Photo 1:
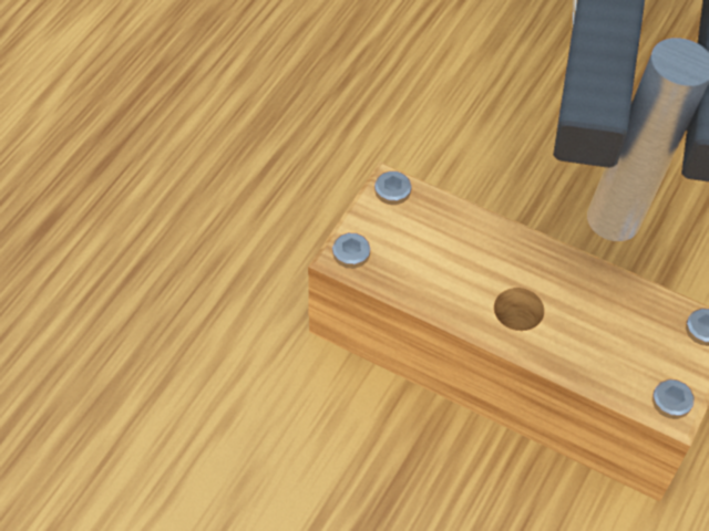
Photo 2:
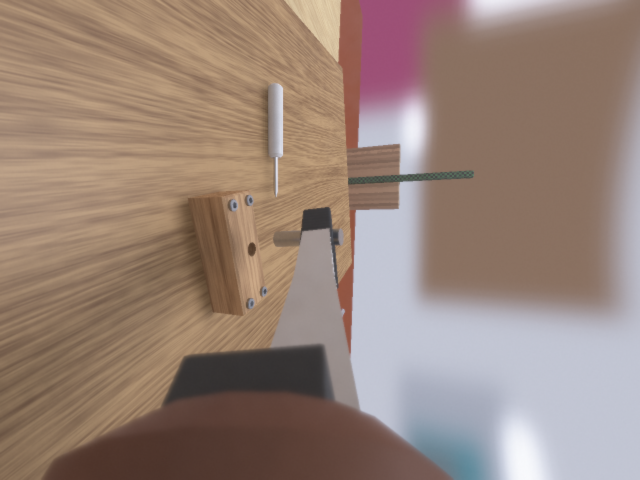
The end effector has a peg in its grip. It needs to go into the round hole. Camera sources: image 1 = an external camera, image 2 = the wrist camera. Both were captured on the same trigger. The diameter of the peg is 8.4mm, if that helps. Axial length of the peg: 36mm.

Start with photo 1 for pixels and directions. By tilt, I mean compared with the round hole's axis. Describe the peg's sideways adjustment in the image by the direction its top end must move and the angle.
Left, 3.6°

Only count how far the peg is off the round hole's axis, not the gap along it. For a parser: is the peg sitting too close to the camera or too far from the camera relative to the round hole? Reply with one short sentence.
It is too far from the camera.

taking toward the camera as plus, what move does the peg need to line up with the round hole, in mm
+6 mm

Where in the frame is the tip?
(613, 218)

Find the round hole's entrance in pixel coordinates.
(519, 309)

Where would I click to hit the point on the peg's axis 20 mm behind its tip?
(649, 138)

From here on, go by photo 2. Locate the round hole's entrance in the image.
(251, 249)

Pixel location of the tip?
(277, 239)

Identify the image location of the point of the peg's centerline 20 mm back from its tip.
(311, 238)

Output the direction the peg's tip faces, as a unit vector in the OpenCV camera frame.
[-0.93, 0.03, 0.38]

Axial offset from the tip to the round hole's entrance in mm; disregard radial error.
23 mm

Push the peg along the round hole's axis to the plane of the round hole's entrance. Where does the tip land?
(241, 238)

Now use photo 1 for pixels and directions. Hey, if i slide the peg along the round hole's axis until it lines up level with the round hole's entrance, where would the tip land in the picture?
(588, 296)
